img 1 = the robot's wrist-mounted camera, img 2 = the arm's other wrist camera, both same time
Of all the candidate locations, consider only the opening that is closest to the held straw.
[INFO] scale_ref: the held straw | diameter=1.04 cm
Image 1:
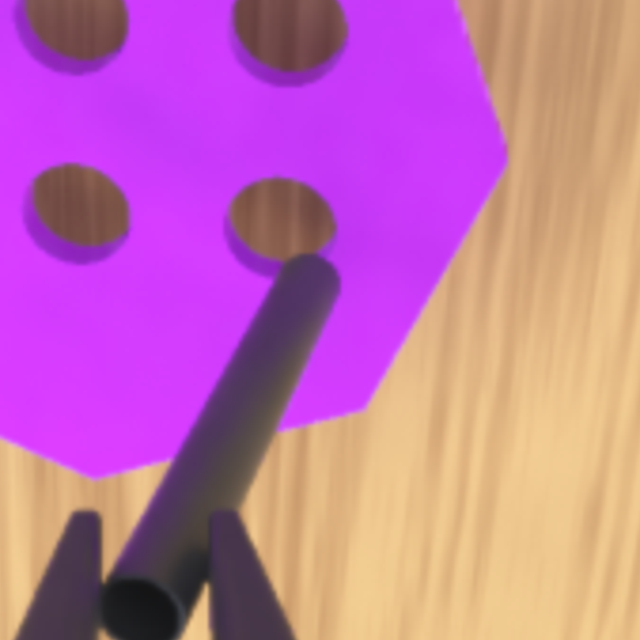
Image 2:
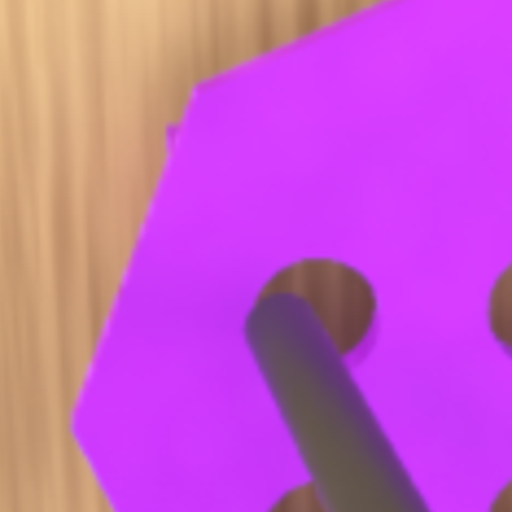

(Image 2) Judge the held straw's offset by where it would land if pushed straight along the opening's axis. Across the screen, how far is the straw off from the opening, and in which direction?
5 mm to the left

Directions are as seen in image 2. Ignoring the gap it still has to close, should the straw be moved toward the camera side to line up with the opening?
No

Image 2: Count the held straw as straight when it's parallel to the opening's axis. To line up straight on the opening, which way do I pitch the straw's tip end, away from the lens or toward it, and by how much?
Away from the lens, 5°

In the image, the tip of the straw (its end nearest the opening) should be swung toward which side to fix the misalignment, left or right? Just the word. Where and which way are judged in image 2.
right

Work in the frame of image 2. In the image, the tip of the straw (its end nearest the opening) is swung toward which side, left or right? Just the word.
left
